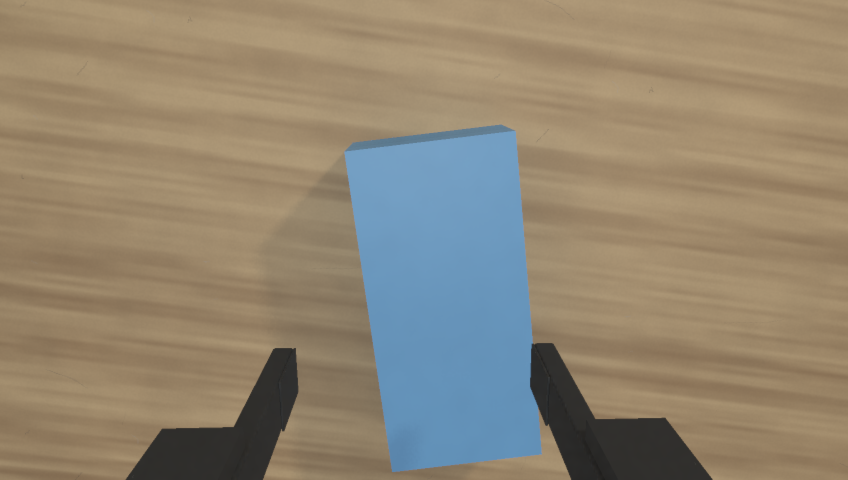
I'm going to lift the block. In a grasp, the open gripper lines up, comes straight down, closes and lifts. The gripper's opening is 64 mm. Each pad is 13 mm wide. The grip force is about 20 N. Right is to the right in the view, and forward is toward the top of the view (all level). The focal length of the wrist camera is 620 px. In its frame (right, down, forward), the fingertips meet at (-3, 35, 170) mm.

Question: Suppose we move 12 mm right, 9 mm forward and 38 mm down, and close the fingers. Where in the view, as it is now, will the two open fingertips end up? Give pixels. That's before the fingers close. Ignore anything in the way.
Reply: (351, 291) and (544, 287)

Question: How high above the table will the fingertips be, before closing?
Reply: 24 mm

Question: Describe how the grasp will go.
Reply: It's held firmly, and lifts cleanly.

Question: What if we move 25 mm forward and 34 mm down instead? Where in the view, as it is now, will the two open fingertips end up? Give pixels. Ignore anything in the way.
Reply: (311, 248) and (513, 244)
